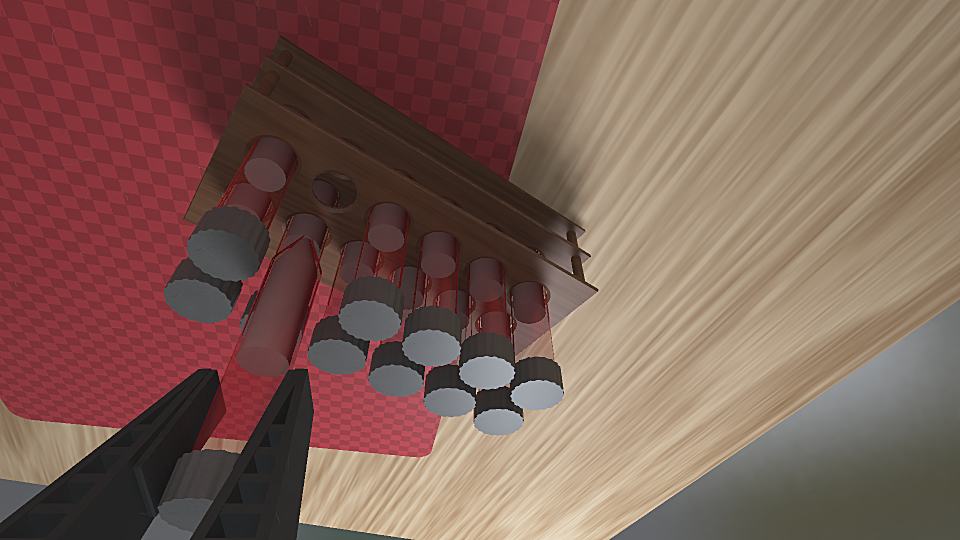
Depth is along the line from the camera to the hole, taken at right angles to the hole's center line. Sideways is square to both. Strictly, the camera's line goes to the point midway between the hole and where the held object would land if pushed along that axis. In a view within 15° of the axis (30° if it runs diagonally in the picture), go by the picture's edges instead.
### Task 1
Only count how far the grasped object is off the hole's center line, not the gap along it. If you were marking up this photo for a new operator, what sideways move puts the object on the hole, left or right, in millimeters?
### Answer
Right, 3.7 mm

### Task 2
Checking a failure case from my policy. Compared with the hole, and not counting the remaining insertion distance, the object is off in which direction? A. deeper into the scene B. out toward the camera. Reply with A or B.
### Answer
A

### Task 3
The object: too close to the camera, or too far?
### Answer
Too far
